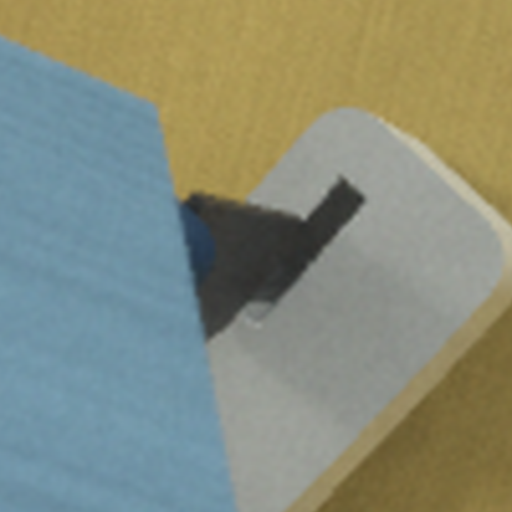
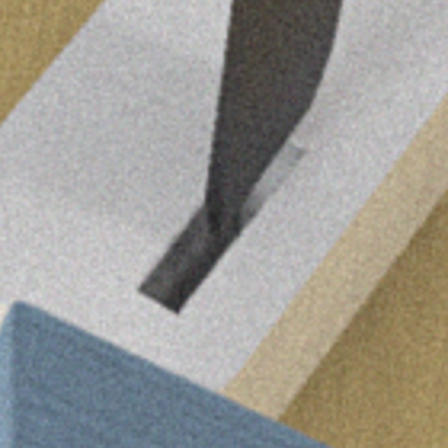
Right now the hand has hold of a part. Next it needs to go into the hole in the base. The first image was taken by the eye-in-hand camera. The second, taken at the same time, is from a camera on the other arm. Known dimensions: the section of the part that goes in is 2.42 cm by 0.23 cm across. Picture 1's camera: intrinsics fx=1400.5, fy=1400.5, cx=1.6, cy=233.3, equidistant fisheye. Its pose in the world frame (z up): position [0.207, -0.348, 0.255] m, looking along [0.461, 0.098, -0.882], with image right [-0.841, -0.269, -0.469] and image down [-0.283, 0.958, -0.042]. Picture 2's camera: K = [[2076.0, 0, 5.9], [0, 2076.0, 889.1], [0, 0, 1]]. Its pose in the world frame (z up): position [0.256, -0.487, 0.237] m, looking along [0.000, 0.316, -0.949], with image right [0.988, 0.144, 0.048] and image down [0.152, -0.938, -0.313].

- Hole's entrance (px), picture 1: (297, 252)
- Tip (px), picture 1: (264, 278)
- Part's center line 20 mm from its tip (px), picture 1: (230, 277)
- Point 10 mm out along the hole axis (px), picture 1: (280, 250)
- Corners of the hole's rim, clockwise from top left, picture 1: (341, 176), (366, 200), (253, 326), (230, 302)
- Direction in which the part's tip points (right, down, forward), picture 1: [0.42, 0.04, 0.91]
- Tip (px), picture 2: (261, 169)
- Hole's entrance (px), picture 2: (222, 216)
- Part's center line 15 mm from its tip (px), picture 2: (277, 79)
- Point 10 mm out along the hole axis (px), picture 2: (235, 159)
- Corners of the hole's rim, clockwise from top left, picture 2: (265, 123), (305, 147), (177, 312), (136, 288)
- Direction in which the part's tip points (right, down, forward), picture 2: [0.00, 0.31, 0.95]
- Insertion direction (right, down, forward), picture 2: [-0.05, 0.31, 0.95]
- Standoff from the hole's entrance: 2.0 mm
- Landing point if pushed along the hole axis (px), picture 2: (258, 180)
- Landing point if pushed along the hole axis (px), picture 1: (267, 279)
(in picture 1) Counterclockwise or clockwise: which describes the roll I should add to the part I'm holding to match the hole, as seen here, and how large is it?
Clockwise, 2°.
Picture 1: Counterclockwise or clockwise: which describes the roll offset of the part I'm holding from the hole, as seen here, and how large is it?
Counterclockwise, 2°.
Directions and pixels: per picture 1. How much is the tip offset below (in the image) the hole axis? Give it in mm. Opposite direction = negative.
+4.6
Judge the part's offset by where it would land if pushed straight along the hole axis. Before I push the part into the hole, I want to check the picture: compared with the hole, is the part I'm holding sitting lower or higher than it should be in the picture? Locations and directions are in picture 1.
lower
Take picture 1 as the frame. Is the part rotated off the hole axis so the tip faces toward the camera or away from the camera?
Away
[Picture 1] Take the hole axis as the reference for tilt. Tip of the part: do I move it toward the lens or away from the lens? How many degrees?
Toward the lens, 3°
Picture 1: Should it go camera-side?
Yes.
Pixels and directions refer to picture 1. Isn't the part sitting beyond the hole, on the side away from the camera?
Yes
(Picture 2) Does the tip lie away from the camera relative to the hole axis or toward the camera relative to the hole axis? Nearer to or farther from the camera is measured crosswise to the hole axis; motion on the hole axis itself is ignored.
Away
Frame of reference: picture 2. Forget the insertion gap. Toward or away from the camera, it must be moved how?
Toward the camera
